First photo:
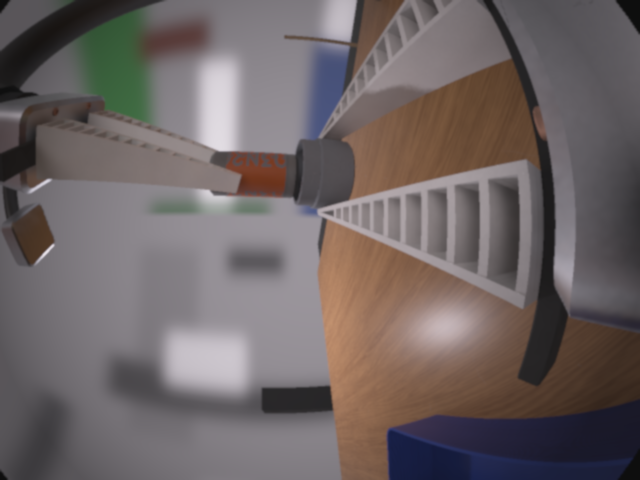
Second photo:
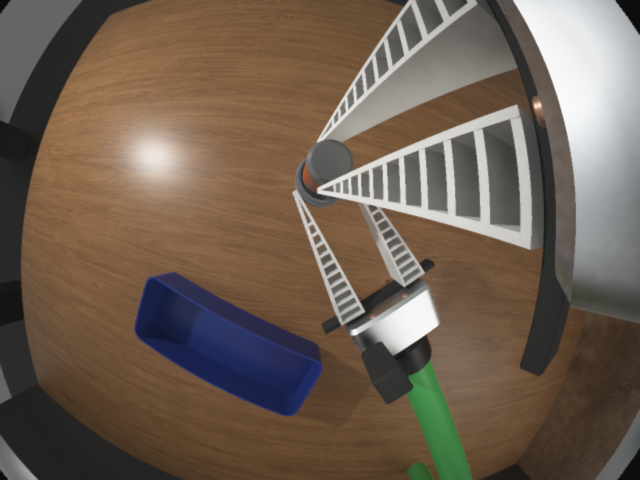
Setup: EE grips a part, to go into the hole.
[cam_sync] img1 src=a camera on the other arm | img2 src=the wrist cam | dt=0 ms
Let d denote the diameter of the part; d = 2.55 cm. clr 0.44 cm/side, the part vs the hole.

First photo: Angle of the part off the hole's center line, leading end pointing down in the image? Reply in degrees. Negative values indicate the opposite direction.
0
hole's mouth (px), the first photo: (297, 171)
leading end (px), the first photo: (295, 176)
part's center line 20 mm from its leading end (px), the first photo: (260, 174)
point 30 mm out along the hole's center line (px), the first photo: (244, 169)
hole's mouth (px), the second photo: (323, 177)
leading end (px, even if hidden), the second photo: (320, 176)
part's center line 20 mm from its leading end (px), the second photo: (323, 171)
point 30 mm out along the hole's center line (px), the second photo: (330, 167)
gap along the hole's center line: 0.7 mm
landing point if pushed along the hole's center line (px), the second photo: (320, 176)
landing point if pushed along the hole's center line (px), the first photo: (296, 176)
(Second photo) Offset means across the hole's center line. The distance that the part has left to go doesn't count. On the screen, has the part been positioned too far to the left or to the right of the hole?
It has been positioned too far to the left.
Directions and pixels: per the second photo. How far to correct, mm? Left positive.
-2.8 mm
